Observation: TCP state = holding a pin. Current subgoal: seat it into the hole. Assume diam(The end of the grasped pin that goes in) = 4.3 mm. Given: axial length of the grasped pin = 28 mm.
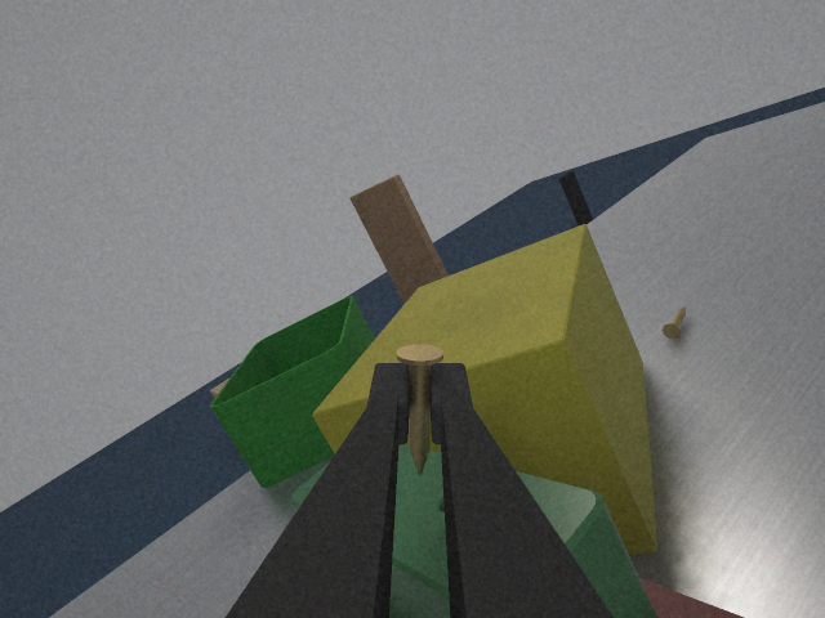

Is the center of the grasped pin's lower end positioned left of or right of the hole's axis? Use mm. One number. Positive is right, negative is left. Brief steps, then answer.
Tip at x=419, y=475, hole at x=449, y=501
Gap along the axis ≈ 8.1 mm
Pushed straight in, it lands at x=436, y=504
Its miss has a component of 13.6 px left
Scale that way ≈ 4.64 px/mm
Offset = 13.6 / 4.64 = 2.9 mm
So: -2.9
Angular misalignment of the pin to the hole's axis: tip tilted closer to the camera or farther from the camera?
Farther
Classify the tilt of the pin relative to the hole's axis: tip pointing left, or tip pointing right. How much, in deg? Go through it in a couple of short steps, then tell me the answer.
Tip at x=419, y=475
20 mm back along its center line: x=419, y=389
If it were straight, that would be at x=377, y=398
The difference has a component of 41.3 px right
At about 4.88 px/mm, that's 41.3 / 4.88 = 8.5 mm
Its rear end leans asin(8.5 / 20) = 25° that way, so its tip points left
So: Left, 25 deg
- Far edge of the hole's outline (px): x=446, y=495
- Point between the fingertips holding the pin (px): x=419, y=380
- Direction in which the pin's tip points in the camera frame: [0.00, 0.96, 0.28]
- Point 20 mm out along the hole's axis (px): x=408, y=425
